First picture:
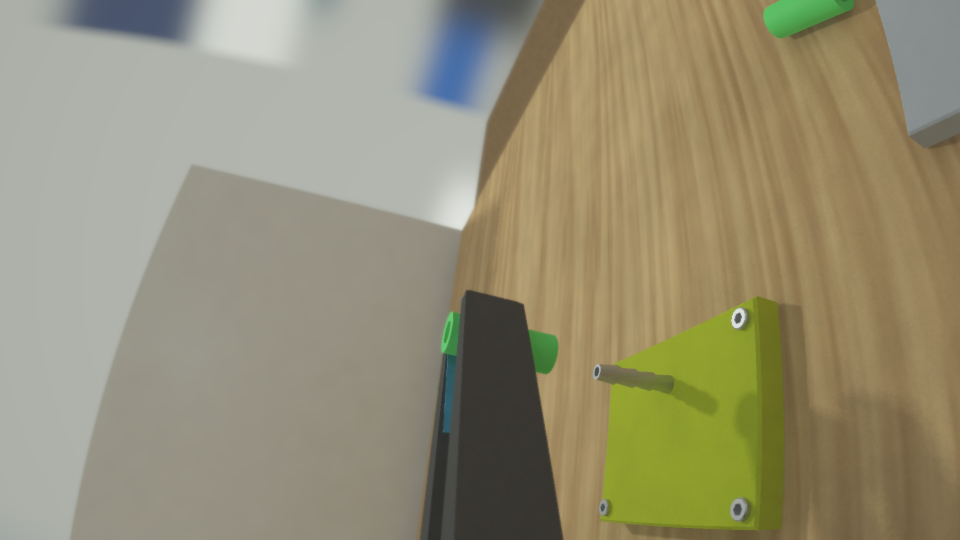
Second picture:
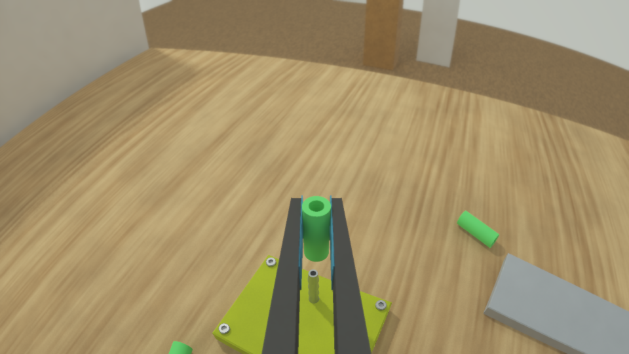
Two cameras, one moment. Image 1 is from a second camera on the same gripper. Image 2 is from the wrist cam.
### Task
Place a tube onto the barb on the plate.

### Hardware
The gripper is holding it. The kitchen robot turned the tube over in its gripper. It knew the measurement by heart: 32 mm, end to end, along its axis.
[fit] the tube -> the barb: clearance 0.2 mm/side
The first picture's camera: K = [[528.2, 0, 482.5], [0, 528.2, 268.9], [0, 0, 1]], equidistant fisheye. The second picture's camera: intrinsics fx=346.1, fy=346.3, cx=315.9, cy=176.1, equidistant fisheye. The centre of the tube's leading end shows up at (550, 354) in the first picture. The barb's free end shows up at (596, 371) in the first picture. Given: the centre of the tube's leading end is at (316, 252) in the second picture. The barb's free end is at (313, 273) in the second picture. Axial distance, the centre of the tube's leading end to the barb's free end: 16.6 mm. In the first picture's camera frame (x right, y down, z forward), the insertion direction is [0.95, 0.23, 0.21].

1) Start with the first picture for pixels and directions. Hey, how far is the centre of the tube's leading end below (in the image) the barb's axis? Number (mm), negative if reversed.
-2
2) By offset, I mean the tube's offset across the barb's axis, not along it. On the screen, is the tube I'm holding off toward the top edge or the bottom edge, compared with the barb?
top
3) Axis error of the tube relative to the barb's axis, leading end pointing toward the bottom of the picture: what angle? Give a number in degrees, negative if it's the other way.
1
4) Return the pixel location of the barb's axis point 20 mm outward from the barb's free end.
(538, 360)
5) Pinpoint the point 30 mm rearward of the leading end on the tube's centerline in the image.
(454, 333)
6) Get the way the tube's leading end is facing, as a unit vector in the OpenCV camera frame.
[0.95, 0.24, 0.21]
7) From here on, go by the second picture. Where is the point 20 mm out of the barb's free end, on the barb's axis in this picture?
(312, 250)
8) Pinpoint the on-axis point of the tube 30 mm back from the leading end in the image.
(316, 209)
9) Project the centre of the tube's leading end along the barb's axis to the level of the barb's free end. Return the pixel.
(316, 270)
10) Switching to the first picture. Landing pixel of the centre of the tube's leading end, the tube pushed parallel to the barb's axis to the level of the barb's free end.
(598, 364)
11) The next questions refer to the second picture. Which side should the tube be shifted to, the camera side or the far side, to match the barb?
The camera side, 2 mm.
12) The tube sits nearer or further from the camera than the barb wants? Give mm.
Further, 2 mm.
